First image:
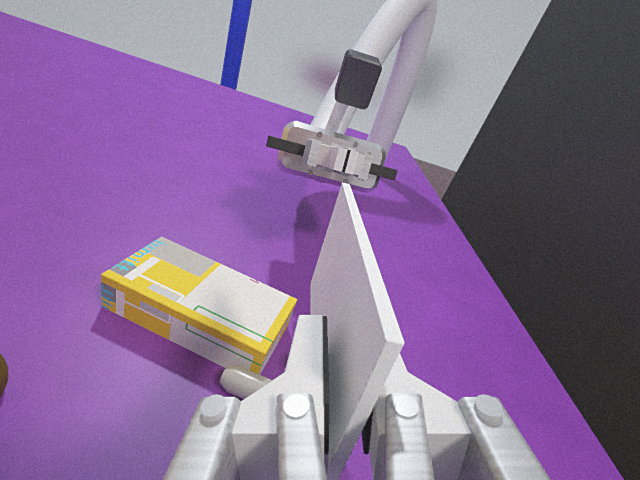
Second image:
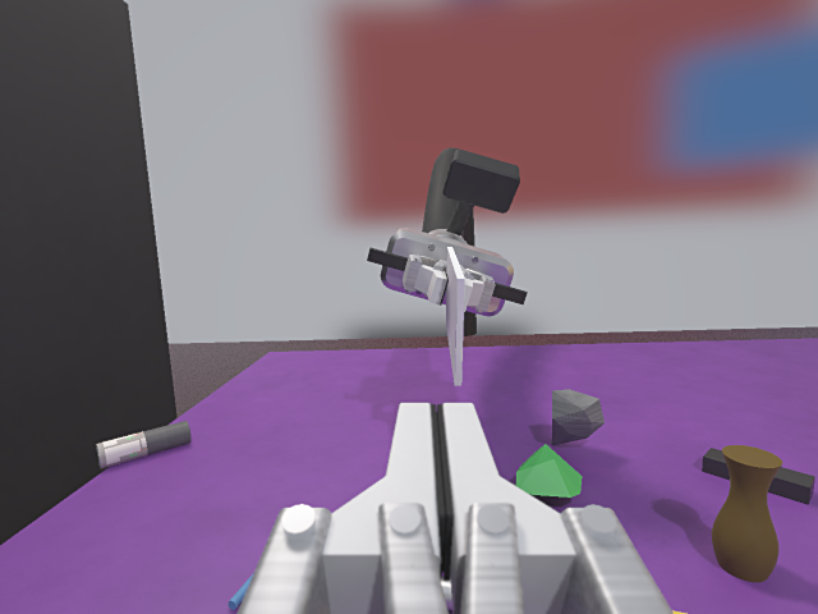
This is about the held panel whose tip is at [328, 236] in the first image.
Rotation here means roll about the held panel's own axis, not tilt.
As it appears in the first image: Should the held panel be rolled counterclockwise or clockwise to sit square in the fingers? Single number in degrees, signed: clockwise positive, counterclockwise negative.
-15.6

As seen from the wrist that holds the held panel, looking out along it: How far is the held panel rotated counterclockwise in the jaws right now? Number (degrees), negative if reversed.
-15.6

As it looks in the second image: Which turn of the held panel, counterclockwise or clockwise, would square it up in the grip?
Clockwise
